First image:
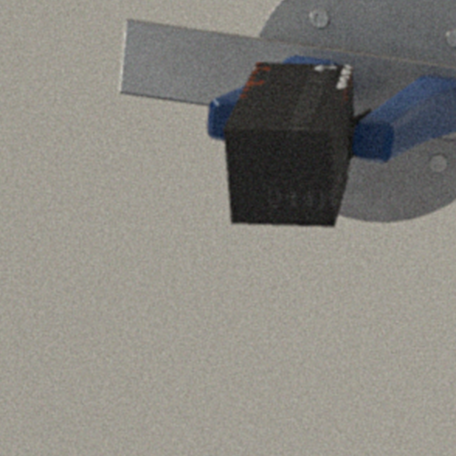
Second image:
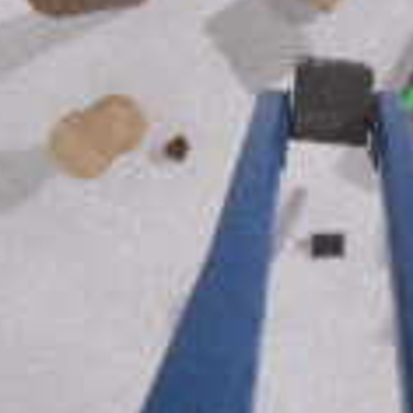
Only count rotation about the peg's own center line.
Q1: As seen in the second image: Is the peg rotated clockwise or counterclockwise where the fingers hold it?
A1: clockwise
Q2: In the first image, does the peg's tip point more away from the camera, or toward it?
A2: toward
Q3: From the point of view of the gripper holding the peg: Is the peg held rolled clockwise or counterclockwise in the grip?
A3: clockwise
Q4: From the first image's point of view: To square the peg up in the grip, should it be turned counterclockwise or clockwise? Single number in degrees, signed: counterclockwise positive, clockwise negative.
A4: -5.7
